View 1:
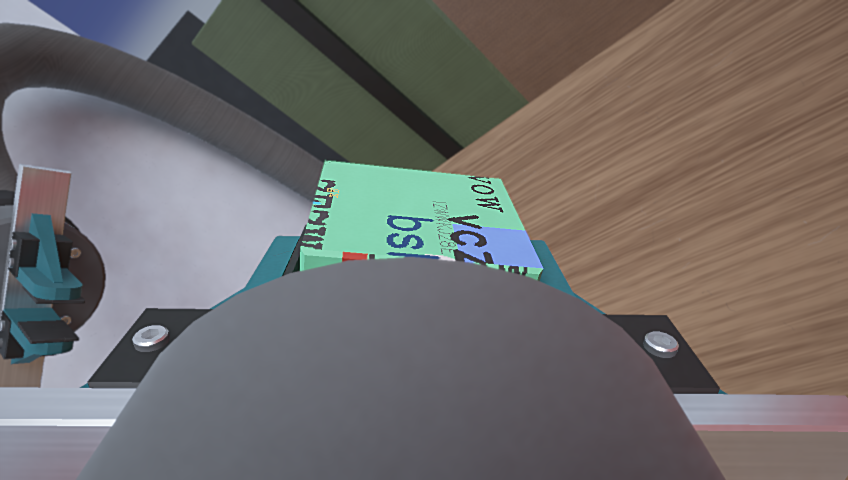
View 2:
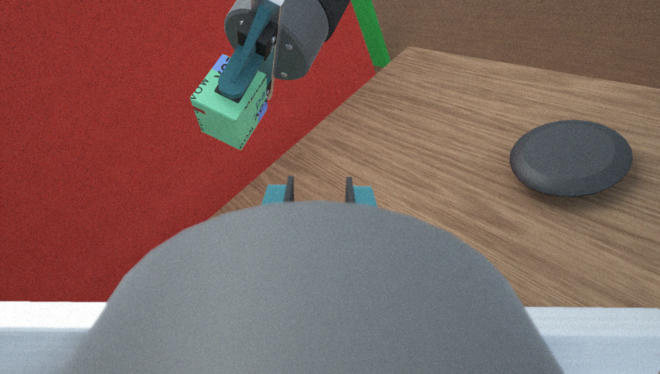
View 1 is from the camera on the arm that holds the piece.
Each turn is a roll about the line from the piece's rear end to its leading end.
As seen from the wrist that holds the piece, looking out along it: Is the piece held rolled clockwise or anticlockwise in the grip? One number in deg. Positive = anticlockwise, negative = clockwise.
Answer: -6
